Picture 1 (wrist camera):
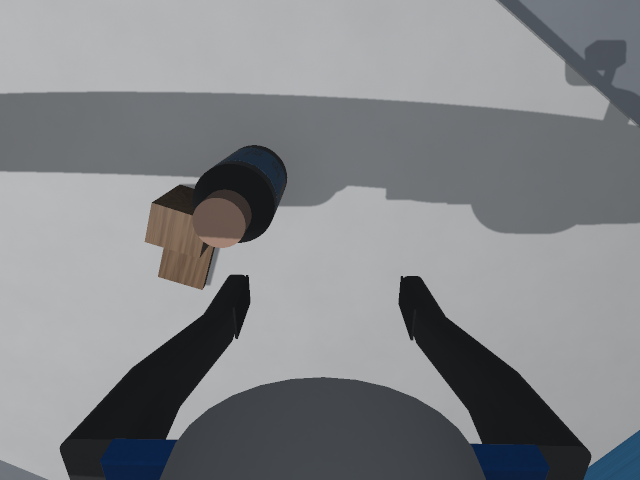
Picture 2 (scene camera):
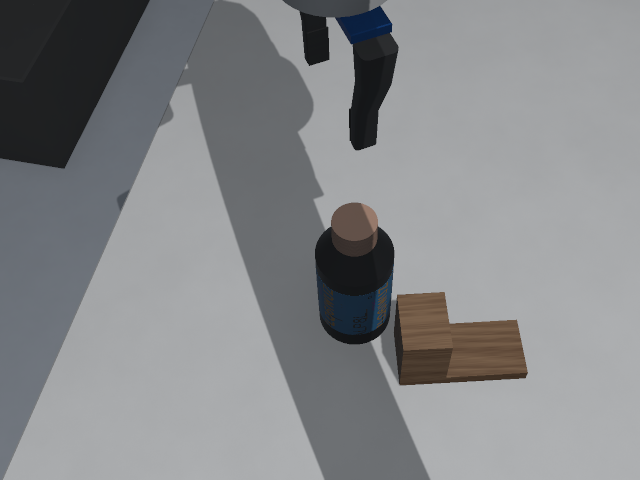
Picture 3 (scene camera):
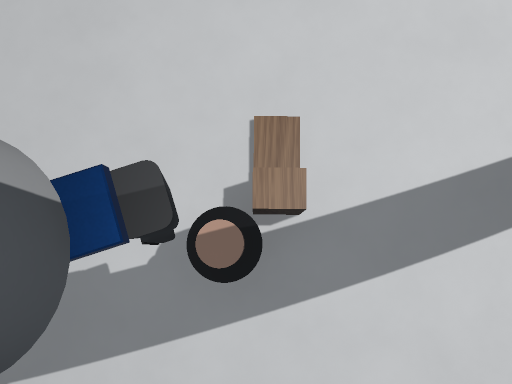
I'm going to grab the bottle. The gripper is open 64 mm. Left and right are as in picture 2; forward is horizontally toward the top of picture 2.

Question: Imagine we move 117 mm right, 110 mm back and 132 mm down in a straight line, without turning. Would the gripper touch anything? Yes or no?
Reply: No
